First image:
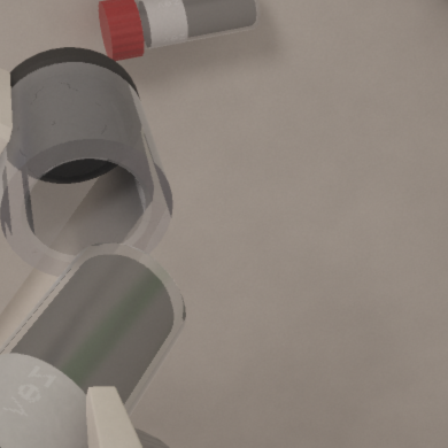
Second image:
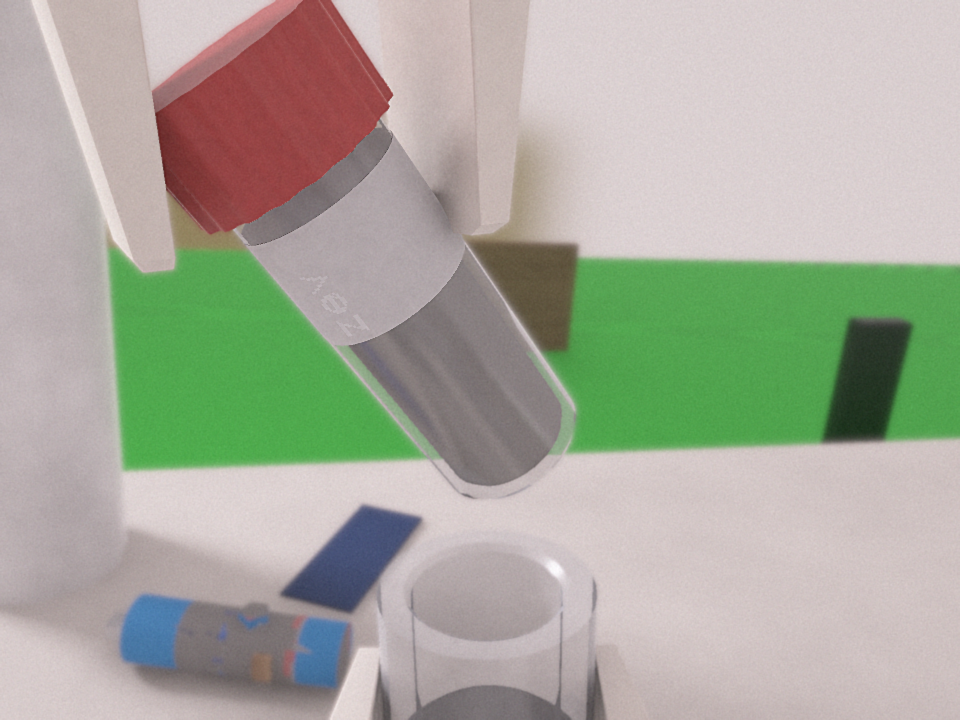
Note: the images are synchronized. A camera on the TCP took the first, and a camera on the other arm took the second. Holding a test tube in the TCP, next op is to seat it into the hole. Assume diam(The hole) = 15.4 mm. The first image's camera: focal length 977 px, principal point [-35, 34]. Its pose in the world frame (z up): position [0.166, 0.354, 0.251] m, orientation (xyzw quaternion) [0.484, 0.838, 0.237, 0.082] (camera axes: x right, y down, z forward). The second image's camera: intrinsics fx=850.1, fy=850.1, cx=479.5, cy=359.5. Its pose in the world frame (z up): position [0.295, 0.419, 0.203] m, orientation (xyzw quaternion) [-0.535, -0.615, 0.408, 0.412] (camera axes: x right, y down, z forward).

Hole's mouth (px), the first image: [86, 211]
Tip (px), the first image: [130, 291]
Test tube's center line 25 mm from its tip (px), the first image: [20, 442]
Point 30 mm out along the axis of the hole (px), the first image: [123, 394]
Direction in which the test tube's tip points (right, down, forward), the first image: [0.54, -0.38, 0.75]
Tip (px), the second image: [514, 446]
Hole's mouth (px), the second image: [486, 586]
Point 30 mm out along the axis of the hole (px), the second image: [482, 298]
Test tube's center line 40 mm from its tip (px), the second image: [244, 90]
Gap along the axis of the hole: 1.49 cm
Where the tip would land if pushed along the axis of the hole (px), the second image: [514, 578]
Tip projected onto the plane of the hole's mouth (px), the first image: [111, 212]
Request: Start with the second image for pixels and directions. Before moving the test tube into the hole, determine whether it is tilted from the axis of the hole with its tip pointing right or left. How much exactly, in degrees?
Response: Right, 29.5 deg
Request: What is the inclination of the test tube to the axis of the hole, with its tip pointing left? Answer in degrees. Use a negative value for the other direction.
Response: -29.5
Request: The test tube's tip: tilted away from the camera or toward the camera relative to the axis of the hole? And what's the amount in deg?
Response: Away, 17.3 deg
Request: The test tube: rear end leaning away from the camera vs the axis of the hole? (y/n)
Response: No
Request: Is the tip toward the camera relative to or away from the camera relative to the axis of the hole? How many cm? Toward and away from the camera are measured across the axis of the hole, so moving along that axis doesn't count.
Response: Away, 0.14 cm
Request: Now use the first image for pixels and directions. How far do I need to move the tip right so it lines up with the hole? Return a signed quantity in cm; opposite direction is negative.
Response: -0.31
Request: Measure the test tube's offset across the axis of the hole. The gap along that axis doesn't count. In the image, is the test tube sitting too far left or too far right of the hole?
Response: Right
